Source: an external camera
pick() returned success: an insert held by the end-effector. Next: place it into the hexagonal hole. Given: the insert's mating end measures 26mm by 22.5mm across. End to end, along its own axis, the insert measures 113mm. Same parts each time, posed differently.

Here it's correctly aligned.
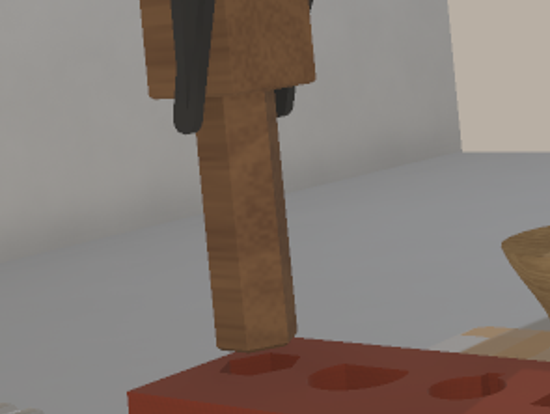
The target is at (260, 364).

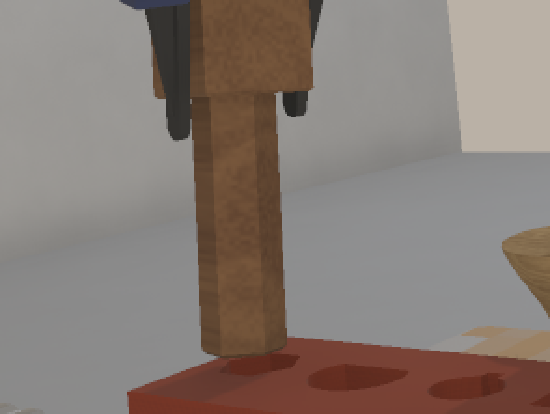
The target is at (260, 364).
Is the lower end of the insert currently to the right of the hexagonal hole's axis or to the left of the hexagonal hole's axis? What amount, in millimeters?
4.2 mm left
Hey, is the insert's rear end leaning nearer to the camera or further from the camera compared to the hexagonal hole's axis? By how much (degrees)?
3.0° further

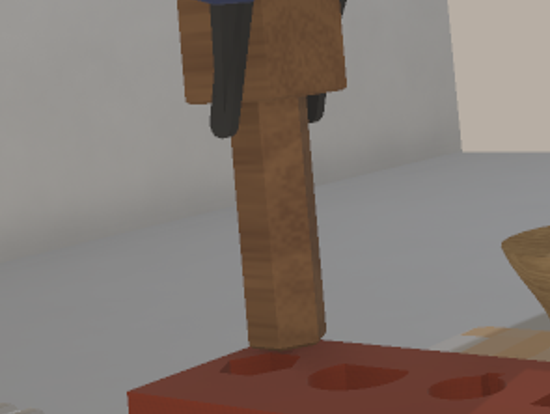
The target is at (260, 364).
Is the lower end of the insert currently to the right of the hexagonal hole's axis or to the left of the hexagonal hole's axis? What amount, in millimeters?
9.4 mm right
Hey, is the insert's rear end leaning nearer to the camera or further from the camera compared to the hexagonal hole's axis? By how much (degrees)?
0.6° further

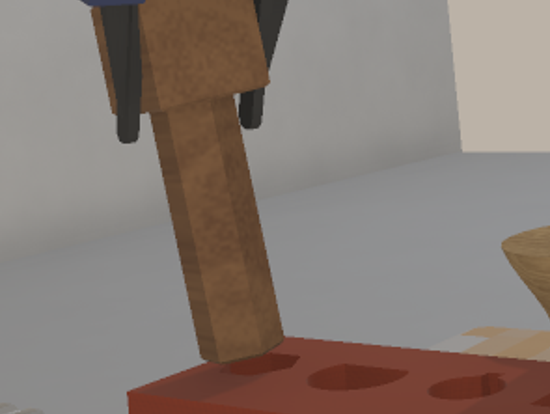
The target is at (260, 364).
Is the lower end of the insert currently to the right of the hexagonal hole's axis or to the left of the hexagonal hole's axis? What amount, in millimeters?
4.6 mm left

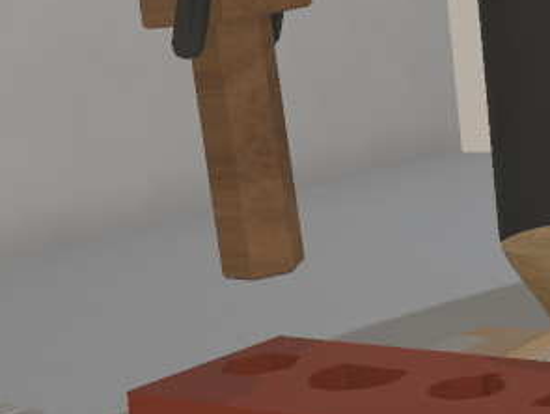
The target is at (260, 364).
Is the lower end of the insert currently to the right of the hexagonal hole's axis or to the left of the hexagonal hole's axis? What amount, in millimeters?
4.2 mm right
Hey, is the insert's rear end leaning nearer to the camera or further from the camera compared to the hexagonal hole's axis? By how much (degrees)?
2.7° nearer
